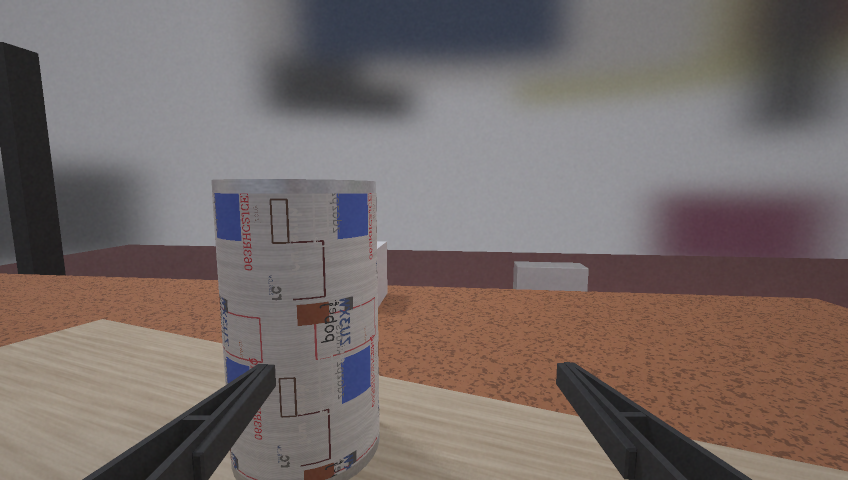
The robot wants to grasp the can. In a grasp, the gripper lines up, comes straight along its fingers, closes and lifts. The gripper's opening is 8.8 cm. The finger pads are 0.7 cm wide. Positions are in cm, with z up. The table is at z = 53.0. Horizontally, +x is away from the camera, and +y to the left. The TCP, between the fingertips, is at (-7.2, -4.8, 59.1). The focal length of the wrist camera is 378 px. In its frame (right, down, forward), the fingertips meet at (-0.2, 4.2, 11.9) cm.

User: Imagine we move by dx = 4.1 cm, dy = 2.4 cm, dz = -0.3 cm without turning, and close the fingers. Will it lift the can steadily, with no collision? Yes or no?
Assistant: No
